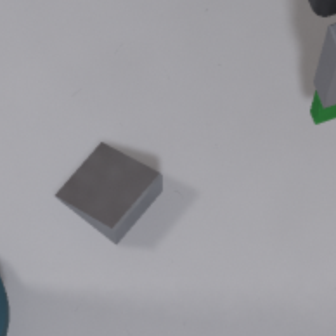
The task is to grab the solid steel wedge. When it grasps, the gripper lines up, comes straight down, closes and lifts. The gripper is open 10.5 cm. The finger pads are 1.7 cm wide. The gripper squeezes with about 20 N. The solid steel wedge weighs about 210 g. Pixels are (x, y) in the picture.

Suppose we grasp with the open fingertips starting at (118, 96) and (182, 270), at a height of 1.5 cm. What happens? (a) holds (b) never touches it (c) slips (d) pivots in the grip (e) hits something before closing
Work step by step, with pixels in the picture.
Way in: clear.
The fingers overlap it by 1.1 cm from their tips.
They meet a corner or a slope.
That's too steep for friction to hold.
Answer: c
